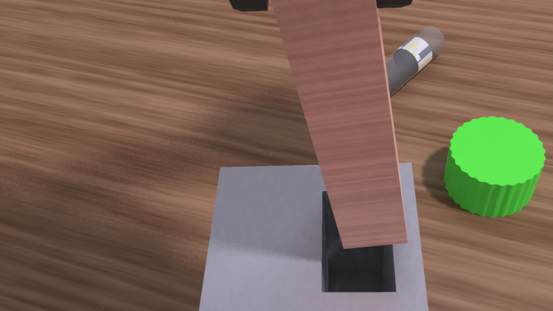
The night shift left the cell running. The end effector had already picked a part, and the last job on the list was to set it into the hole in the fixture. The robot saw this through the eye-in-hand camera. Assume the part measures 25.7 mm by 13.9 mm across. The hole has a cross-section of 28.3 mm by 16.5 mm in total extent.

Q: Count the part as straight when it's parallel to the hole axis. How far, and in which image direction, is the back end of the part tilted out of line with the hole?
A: 8° to the left

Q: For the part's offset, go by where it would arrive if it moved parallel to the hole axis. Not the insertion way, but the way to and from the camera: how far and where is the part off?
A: 6 mm too far from the camera

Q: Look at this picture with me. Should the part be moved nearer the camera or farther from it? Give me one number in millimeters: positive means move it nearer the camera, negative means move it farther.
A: +6 mm

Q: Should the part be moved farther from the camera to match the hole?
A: No

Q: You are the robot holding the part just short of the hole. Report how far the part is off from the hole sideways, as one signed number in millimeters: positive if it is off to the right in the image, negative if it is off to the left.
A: +3 mm

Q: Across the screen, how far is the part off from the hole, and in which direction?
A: 3 mm to the right
